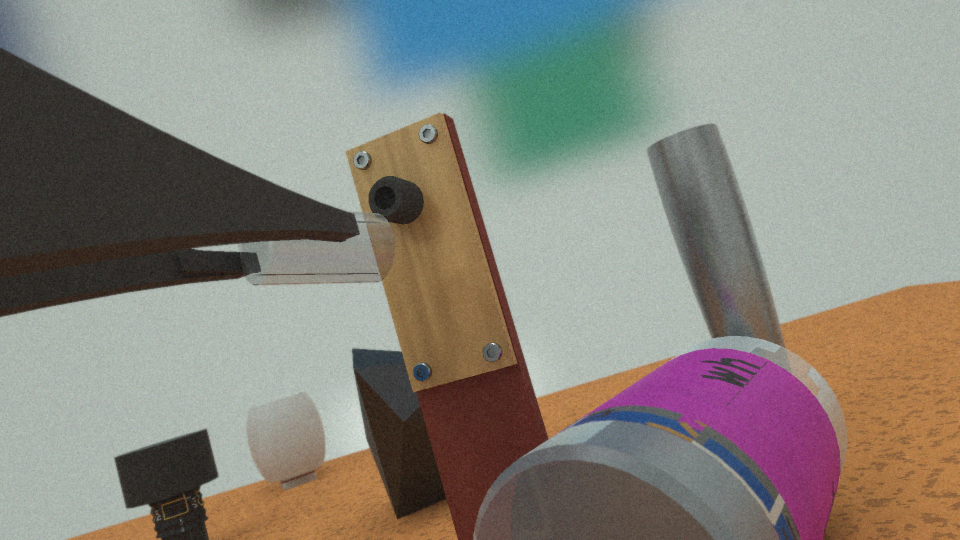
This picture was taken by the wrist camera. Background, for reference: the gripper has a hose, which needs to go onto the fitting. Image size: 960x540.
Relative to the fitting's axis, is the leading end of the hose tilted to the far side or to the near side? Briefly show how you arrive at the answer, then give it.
Leading end at (375, 247)
30 mm back along its center line: (274, 245)
If it were straight, that would be at (317, 243)
The difference has a component of 50.9 px to the far side
At about 3.59 px/mm, that's 50.9 / 3.59 = 14.2 mm
Its rear end leans asin(14.2 / 30) = 28° that way, so its leading end points to the near side
Answer: Near side

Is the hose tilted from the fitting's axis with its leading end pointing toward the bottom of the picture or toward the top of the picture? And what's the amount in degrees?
5° up

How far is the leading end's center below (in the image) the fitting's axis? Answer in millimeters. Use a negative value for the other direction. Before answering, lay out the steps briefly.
Leading end at (375, 247), fitting at (384, 197)
Gap along the axis ≈ 14.0 mm
Pushed straight on, it lands at (396, 249)
Its miss has a component of 49.1 px toward the bottom of the picture
Scale that way ≈ 3.3 px/mm
Offset = 49.1 / 3.3 = 14.9 mm
Answer: +14.9

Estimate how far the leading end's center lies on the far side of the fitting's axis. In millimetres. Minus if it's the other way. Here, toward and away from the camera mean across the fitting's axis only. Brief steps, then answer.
Leading end at (375, 247), fitting at (384, 197)
Gap along the axis ≈ 14.0 mm
Pushed straight on, it lands at (396, 249)
Its miss has a component of 19.4 px to the near side
Scale that way ≈ 3.01 px/mm
Offset = 19.4 / 3.01 = 6.4 mm
Answer: -6.4
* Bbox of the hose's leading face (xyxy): [356, 213, 395, 282]
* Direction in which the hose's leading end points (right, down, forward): [0.72, -0.01, 0.69]
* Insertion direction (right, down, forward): [0.30, 0.00, 0.95]
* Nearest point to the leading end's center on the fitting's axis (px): (362, 192)
